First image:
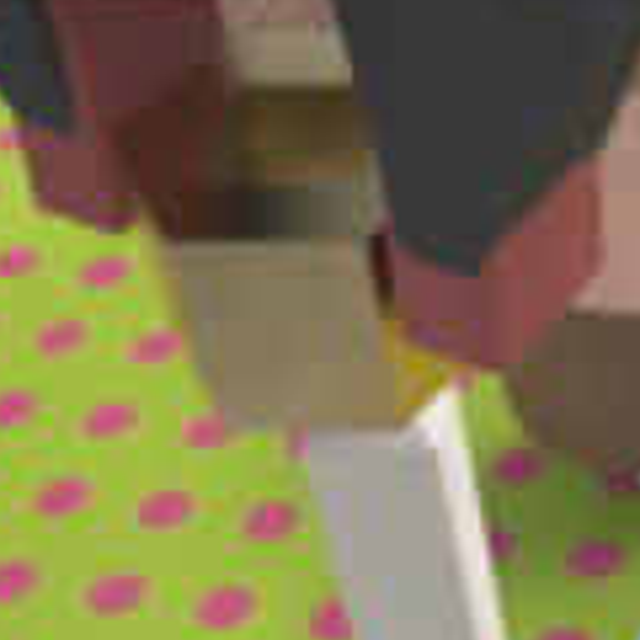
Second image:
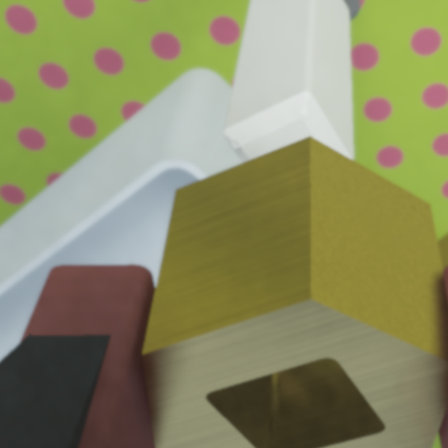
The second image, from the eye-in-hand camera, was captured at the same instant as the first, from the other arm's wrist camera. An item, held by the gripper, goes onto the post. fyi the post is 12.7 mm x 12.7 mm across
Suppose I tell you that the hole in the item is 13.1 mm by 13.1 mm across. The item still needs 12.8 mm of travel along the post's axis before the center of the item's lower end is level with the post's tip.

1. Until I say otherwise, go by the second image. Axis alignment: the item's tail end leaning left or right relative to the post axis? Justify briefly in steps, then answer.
Leading end at [299, 247]
20 mm back along its center line: [298, 392]
If it were straight, that would be at [292, 388]
The difference has a component of 6.7 px right
At about 10.5 px/mm, that's 6.7 / 10.5 = 0.6 mm
Its tail end leans asin(0.6 / 20) = 2° that way, so its leading end points left
So: Right
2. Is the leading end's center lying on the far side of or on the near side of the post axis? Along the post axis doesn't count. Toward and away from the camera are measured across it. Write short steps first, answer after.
The second image: leading end at [299, 247], post at [288, 158]
The first image: leading end at [344, 320], post at [374, 391]
Let g be the gap along the axis, d the offset away from the second image's camera, and s the offset to the right in the second image
s ≈ 2.1 mm
In the second image it looks 10.1 mm out along the axis: 0.57 g + 0.82 d - 0.02 s = 10.1
In the first image it looks 6.9 mm out along the axis: 0.74 g - 0.44 d - 0.51 s = 6.9
Solving: g = 12.8 mm, d = 3.5 mm
So: Far side
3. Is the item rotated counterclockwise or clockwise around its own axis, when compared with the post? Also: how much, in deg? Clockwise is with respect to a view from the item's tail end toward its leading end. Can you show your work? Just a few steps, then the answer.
Across its leading end, its midline runs from [189, 286] to [421, 205]
Matched to the post, that would run from [193, 290] to [418, 199]
So it's rolled about 3° clockwise
So: Clockwise, 3°
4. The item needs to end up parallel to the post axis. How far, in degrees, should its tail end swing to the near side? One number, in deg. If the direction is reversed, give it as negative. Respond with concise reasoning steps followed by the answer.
Leading end at [299, 247]
20 mm back along its center line: [298, 392]
If it were straight, that would be at [292, 388]
The difference has a component of 4.3 px to the far side
At about 6.45 px/mm, that's 4.3 / 6.45 = 0.7 mm
Its tail end leans asin(0.7 / 20) = 2° that way, so its leading end points to the near side
So: +2
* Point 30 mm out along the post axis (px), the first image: [316, 143]
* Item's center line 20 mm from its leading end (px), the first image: [303, 152]
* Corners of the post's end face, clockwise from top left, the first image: [327, 357], [435, 351], [423, 427], [311, 433]
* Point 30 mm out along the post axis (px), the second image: [273, 340]
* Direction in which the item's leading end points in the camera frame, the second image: [-0.01, -0.70, 0.72]
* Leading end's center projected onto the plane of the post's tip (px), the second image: [303, 181]
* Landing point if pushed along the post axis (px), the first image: [368, 420]
